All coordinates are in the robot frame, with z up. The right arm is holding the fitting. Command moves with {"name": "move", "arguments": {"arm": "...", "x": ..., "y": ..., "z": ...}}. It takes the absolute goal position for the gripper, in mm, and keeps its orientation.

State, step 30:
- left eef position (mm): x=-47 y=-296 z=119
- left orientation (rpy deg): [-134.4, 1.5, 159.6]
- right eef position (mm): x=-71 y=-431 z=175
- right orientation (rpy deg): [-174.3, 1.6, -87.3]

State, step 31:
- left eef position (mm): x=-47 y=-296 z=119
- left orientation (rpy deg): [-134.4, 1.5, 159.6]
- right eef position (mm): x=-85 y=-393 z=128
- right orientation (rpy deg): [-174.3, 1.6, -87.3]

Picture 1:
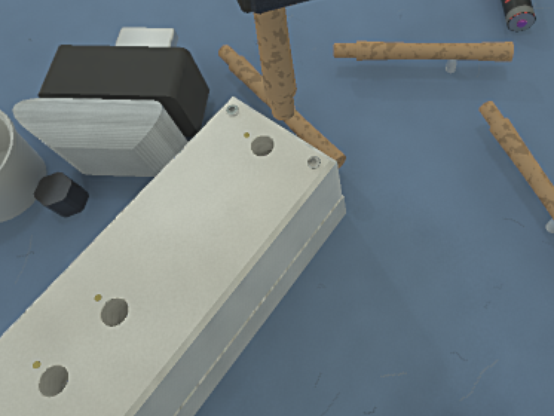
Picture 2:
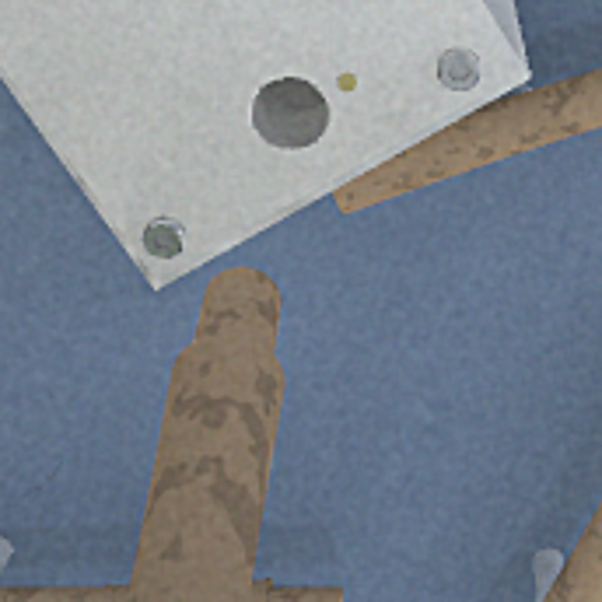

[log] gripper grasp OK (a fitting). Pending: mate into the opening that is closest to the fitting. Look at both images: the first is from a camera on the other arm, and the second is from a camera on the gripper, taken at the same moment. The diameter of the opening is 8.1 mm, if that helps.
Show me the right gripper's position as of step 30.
x=-71 y=-431 z=175
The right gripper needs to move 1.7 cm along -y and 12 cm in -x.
{"name": "move", "arguments": {"arm": "right", "x": -205, "y": -410, "z": 128}}
